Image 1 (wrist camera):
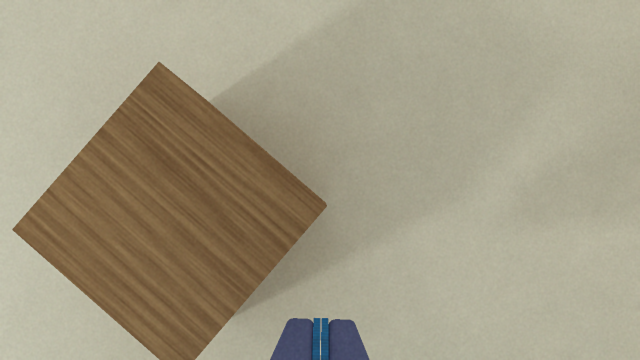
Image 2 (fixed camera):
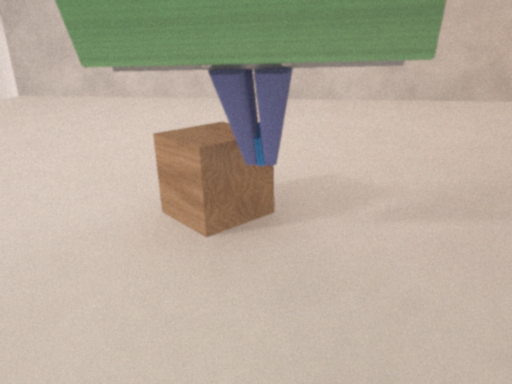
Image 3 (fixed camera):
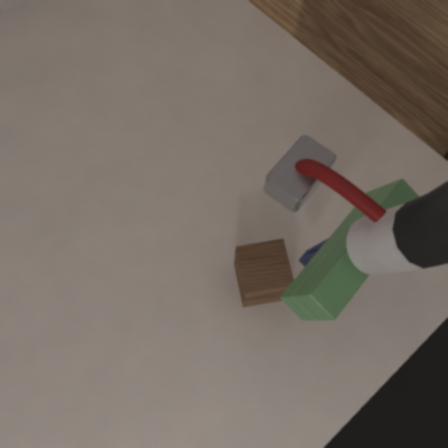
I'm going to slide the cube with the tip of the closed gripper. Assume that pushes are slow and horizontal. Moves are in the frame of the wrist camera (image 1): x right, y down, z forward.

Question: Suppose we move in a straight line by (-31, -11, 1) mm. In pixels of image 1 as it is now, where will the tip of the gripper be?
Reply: (196, 298)

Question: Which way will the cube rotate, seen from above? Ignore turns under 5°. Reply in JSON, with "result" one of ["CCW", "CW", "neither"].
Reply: {"result": "CW"}
